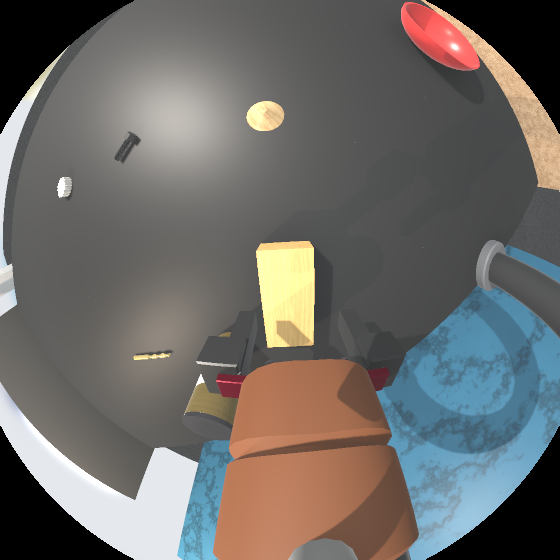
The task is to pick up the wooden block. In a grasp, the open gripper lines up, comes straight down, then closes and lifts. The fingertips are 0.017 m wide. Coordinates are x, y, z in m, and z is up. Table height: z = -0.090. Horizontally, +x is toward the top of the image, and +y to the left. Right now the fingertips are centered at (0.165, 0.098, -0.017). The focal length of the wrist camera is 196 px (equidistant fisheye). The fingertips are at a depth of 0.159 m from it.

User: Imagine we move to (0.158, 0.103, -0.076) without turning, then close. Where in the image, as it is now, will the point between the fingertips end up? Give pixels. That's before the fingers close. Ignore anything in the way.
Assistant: (290, 295)

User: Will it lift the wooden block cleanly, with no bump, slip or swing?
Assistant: Yes.

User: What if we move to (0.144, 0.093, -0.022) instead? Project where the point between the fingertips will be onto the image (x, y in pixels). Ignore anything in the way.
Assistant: (301, 335)
